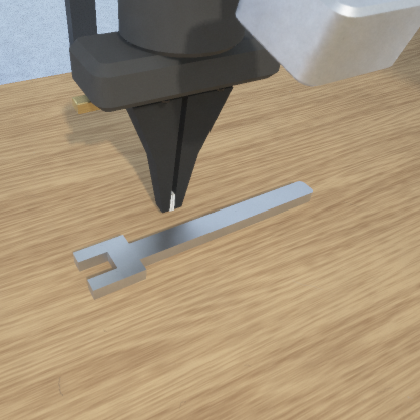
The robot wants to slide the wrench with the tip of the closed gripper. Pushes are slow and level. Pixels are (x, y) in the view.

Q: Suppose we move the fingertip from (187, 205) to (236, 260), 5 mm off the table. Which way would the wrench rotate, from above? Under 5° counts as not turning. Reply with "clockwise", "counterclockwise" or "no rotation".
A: clockwise
